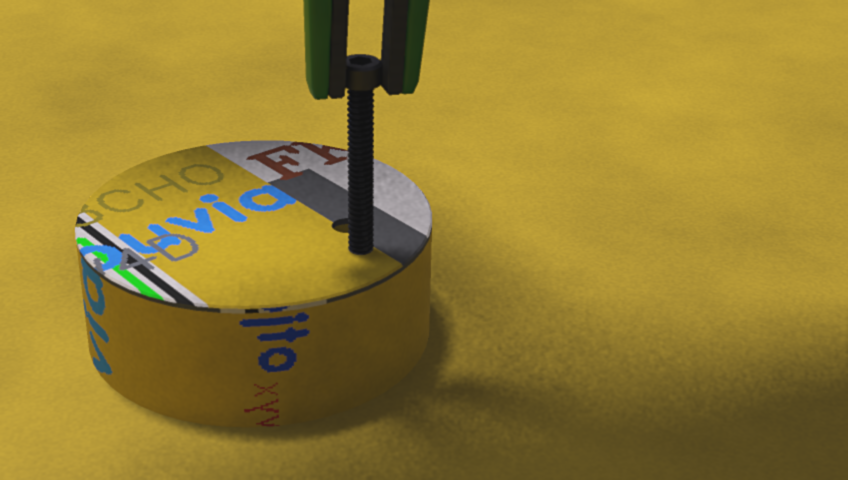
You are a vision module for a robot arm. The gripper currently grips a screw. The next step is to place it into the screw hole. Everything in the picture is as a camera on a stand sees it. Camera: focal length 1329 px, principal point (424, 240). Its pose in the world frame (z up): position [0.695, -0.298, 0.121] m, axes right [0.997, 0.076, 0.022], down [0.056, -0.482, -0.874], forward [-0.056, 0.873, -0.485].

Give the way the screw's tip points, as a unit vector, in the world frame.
[0.00, 0.00, -1.00]

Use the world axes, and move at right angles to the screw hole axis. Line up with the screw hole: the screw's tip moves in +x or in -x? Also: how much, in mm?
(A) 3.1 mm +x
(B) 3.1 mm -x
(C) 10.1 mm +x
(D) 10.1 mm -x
B

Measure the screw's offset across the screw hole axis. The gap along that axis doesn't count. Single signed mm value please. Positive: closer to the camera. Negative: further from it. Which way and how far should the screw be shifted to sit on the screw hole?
-8.0

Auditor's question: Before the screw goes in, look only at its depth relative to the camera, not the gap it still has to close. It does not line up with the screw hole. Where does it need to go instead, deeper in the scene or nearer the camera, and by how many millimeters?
Deeper in the scene, 8.0 mm

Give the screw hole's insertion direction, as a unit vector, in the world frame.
[0.00, 0.00, -1.00]

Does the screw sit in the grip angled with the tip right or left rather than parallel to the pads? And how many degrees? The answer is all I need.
Right, 3°
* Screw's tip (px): (360, 249)
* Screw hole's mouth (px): (347, 225)
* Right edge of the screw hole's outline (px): (363, 225)
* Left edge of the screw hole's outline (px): (331, 225)
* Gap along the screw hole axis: 0.2 mm
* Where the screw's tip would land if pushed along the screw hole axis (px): (360, 250)
